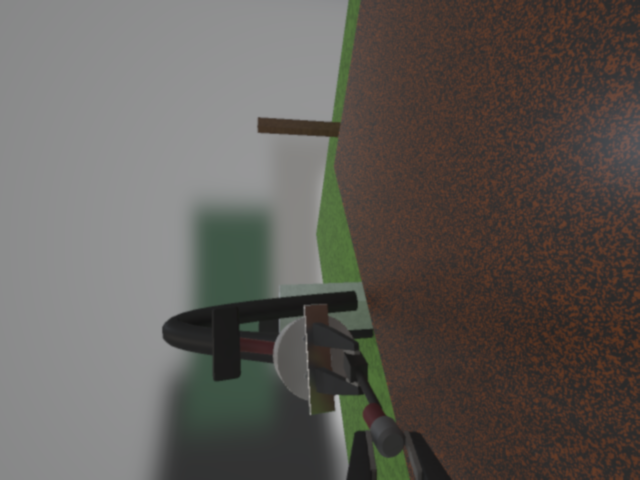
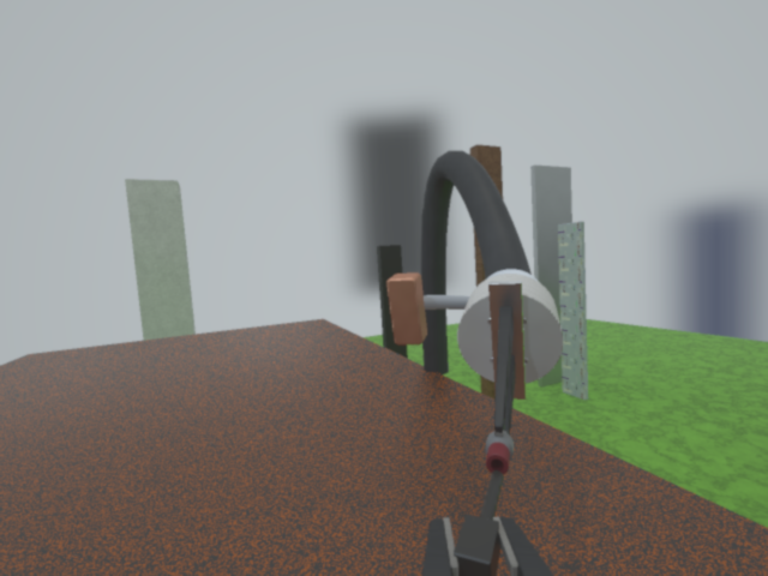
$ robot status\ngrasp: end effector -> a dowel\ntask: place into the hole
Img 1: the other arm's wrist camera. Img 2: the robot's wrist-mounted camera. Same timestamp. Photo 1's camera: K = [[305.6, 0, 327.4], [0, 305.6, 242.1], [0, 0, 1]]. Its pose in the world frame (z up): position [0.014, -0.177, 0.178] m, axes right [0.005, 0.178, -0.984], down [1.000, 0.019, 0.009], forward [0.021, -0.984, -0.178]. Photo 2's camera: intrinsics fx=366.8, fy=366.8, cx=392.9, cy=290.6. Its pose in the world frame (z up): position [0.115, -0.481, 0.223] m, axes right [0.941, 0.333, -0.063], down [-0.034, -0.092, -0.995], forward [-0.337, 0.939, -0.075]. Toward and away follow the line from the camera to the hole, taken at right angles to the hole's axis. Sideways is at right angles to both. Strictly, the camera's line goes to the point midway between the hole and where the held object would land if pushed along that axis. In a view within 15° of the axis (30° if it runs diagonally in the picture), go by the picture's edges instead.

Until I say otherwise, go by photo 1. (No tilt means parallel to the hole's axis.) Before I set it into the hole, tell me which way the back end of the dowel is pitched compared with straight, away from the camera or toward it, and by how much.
Toward the camera by 2°
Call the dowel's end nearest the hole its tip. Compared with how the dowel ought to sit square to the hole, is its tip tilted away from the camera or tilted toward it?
Away from the camera
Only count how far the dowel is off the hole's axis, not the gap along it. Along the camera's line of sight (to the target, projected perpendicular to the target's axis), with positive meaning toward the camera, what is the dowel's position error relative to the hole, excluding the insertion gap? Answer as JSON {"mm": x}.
{"mm": -2.2}
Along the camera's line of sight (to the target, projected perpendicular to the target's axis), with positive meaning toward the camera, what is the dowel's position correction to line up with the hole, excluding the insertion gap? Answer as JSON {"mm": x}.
{"mm": 2.2}
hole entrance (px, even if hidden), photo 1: [371, 412]
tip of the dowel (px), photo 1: [377, 409]
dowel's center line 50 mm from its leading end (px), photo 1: [353, 361]
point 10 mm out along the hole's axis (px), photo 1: [364, 401]
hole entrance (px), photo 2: [497, 465]
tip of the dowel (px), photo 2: [497, 476]
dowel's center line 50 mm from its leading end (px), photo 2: [474, 565]
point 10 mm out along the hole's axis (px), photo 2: [495, 476]
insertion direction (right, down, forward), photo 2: [0.34, -0.04, 0.94]
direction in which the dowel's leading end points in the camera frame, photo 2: [0.40, -0.11, 0.91]
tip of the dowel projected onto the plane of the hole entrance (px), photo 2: [497, 473]
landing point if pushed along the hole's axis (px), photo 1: [379, 411]
